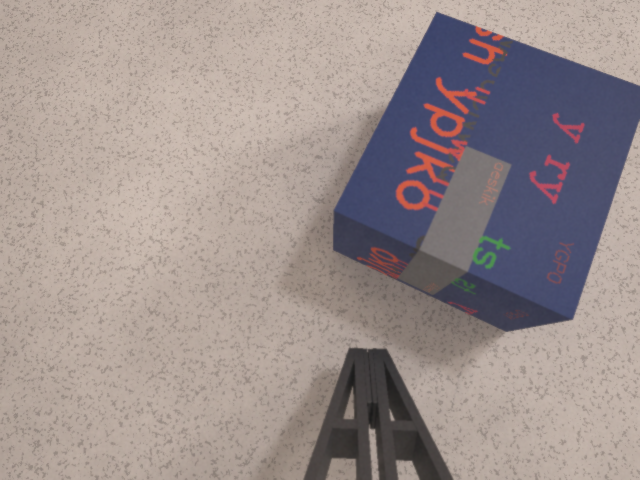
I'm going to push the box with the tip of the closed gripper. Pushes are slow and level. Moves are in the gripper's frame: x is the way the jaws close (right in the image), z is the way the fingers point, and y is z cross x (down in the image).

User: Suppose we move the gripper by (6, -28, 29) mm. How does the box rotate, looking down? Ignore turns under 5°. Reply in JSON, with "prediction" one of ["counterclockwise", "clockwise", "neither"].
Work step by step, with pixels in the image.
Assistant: The push goes from (366, 361) to (386, 228).
In the image, it goes mostly up.
The center of mass is at (473, 179). Projected to the push's height, it's at (467, 186).
The push's line passes left of the center of mass.
Pushing up, left of the center of mass, turns it clockwise.
Answer: {"prediction": "clockwise"}
